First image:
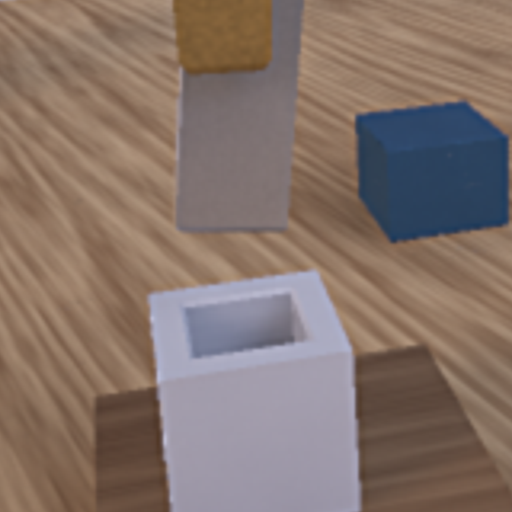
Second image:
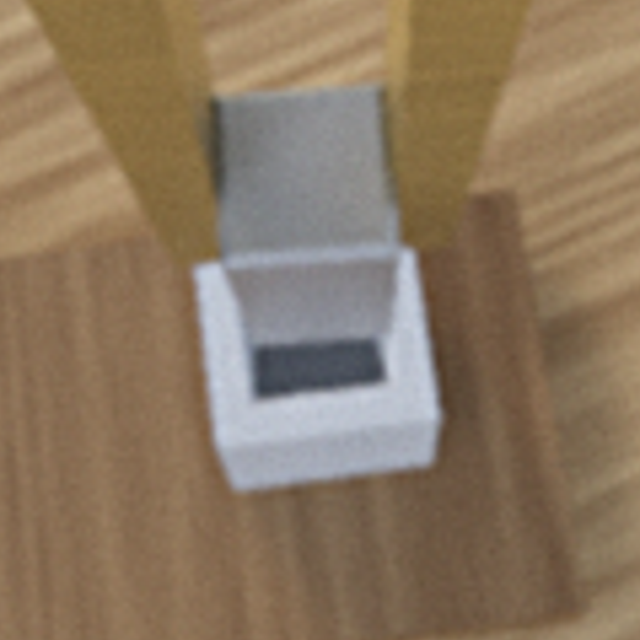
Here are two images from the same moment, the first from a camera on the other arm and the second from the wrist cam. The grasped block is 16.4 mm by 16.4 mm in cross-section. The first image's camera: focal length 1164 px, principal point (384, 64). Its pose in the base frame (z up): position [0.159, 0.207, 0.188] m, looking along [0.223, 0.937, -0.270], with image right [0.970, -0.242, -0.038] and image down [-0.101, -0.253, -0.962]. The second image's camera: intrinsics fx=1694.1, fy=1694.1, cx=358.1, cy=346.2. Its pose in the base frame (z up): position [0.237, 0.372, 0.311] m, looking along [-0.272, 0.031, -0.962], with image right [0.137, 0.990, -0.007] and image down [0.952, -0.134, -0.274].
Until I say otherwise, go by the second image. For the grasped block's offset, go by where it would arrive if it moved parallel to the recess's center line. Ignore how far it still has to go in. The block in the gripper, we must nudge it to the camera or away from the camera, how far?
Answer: To the camera, 1.1 mm.

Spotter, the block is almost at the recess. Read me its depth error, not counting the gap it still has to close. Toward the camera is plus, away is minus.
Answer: -1.1 mm

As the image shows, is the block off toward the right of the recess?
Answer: Yes

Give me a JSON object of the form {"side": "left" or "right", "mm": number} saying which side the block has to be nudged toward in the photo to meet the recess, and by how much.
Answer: {"side": "left", "mm": 1.3}

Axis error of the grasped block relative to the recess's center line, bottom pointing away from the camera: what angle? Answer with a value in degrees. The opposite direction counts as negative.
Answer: 7

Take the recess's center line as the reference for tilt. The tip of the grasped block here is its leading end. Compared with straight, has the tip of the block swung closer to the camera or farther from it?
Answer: farther
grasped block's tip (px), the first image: (228, 213)
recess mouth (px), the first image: (244, 320)
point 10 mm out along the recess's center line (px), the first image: (240, 262)
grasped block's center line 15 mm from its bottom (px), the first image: (233, 120)
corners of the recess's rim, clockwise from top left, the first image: (184, 304), (290, 288), (309, 338), (193, 356)
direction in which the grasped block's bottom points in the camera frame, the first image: [-0.09, 0.96, 0.25]
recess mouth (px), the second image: (313, 327)
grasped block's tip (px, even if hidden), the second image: (319, 274)
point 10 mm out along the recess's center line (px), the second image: (311, 304)
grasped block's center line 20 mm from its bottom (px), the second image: (313, 239)
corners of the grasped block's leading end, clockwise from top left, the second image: (255, 220), (374, 211), (383, 329), (263, 338)
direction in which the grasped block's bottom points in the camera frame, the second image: [0.00, 0.15, 0.99]
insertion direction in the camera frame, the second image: [0.01, 0.27, 0.96]
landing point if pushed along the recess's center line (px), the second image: (323, 317)
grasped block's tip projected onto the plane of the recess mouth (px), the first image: (236, 317)

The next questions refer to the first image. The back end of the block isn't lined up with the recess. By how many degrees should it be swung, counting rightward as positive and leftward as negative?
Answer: -7°

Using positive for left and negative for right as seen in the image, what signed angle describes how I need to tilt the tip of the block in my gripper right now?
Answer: -7°
